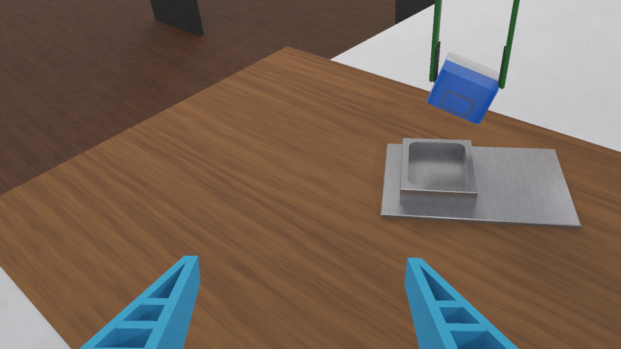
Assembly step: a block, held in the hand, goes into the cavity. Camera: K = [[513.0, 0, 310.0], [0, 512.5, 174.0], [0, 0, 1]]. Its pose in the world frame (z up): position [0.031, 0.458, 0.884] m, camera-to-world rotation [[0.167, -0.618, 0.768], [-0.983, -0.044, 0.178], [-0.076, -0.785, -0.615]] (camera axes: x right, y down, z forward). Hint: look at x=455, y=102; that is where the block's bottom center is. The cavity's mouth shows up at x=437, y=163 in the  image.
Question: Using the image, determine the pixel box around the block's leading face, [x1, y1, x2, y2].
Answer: [426, 81, 482, 126]
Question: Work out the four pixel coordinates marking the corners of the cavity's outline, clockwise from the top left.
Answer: x=409, y=141, x=464, y=143, x=469, y=187, x=407, y=184
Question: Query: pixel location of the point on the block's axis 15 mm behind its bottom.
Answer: x=466, y=81
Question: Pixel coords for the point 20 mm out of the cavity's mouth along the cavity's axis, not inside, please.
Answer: x=439, y=137
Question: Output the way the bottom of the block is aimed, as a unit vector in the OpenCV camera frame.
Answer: [-0.29, 0.79, 0.53]
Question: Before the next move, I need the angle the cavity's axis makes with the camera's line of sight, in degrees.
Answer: 53
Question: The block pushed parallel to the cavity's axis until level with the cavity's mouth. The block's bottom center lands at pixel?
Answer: x=451, y=143
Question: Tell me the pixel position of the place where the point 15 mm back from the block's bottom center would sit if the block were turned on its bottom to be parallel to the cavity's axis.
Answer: x=458, y=81
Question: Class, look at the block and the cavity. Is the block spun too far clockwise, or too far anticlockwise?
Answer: clockwise
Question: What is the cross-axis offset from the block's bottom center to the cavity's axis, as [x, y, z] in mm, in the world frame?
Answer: [-23.5, 9.9, 0.0]
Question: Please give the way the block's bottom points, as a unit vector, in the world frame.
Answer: [-0.13, 0.35, -0.93]
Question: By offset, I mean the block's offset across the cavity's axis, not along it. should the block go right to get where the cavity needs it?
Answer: no
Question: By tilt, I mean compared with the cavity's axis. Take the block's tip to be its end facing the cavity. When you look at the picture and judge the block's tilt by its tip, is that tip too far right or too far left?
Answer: The tip is too far left.
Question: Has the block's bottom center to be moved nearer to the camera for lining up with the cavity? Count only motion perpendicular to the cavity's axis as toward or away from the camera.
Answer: yes
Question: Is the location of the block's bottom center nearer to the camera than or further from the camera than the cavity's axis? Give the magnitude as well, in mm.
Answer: 24.3 mm further
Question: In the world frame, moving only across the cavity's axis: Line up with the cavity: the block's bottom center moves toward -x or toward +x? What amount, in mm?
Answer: 23.5 mm -x
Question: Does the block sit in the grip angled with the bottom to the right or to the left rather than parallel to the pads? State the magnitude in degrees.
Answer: 19° left
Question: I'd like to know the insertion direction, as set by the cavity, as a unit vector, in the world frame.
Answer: [0.00, 0.00, -1.00]
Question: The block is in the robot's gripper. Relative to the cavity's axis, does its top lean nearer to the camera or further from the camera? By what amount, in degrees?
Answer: 10° further
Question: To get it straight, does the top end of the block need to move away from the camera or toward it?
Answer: Toward
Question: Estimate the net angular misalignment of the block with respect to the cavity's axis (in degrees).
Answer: 22
